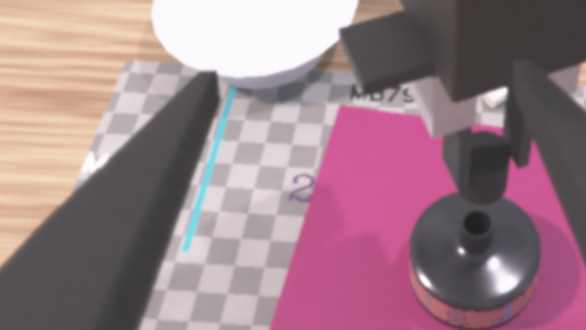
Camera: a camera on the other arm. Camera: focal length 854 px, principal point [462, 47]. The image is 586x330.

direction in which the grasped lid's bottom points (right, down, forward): [-0.03, 0.67, 0.74]
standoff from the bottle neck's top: 26.8 mm
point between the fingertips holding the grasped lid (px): [485, 163]
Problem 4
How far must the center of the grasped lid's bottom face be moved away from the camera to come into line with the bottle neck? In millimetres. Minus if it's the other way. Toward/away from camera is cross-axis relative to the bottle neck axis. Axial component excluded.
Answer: -1.3
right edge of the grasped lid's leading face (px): [507, 185]
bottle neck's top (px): [477, 223]
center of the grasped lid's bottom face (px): [481, 183]
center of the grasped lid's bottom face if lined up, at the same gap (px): [480, 186]
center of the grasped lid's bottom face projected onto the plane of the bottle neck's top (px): [478, 220]
